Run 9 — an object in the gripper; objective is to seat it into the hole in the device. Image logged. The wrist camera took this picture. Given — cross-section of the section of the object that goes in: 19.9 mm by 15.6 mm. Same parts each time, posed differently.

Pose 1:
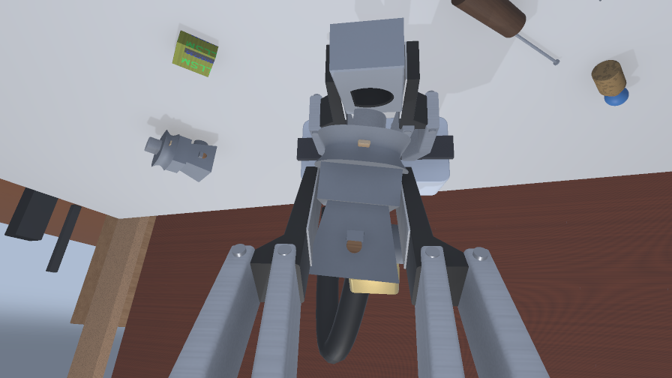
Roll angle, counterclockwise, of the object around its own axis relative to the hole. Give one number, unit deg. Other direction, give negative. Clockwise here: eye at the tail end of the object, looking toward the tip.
-7
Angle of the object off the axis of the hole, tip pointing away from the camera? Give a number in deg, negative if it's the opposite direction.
0
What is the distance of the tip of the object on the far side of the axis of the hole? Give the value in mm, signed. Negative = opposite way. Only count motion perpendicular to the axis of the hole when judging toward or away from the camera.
1.7

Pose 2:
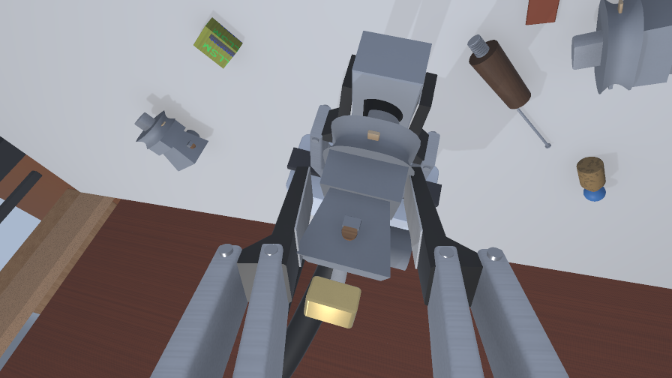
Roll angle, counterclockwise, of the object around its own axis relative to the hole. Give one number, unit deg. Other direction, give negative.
0
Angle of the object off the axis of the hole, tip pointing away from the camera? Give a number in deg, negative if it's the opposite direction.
0
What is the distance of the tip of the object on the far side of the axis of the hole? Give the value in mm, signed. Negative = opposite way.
2.1

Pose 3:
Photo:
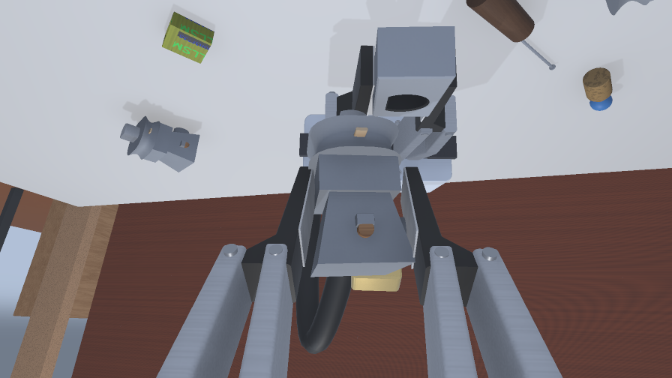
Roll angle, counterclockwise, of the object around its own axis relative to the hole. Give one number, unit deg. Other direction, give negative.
-11
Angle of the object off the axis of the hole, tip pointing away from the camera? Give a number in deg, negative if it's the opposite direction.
14
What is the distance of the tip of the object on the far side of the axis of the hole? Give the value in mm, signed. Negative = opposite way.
9.7

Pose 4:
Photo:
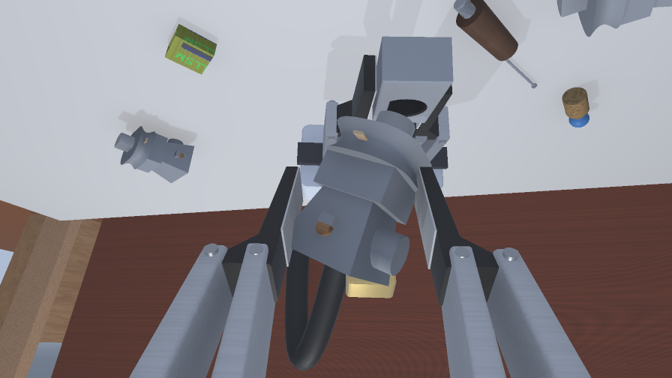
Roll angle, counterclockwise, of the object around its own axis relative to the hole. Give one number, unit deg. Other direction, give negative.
28
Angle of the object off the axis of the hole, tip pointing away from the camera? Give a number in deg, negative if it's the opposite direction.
4
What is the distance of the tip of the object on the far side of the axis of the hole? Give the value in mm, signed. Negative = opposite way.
-6.5
